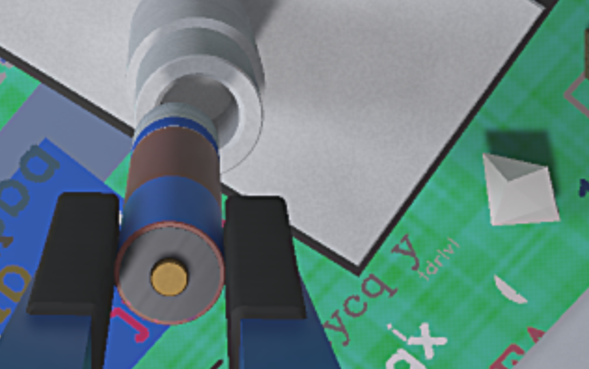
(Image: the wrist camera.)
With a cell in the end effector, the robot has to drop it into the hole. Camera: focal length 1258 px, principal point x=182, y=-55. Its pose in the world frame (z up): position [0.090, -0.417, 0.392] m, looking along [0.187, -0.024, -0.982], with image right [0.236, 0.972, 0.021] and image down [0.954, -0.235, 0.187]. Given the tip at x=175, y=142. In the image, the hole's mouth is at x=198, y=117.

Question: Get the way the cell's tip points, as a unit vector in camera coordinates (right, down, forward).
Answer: [0.01, -0.18, 0.98]
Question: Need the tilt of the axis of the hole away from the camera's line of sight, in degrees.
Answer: 18.7°
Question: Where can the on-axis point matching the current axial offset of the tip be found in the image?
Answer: x=202, y=152
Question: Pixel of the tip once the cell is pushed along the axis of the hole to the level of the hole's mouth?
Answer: x=174, y=108
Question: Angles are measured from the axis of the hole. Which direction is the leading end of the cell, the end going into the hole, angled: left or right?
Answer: right
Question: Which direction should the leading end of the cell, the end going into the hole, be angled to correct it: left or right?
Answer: left
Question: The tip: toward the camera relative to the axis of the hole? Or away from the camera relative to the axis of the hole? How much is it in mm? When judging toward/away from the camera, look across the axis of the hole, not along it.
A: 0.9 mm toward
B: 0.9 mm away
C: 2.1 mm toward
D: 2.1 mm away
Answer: C
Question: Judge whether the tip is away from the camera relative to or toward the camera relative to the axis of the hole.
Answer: toward
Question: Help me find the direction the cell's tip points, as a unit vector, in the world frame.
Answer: [0.01, 0.03, -1.00]
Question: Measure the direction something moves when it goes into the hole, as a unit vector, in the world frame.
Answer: [0.00, 0.00, -1.00]
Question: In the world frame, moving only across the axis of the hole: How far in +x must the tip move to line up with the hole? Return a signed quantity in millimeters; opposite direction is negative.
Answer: 2.8
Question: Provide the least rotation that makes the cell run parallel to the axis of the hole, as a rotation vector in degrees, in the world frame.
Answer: [-2, 1, 0]
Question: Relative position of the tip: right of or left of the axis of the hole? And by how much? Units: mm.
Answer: left, 4.3 mm
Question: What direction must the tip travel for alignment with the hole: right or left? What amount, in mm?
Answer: right, 4.3 mm
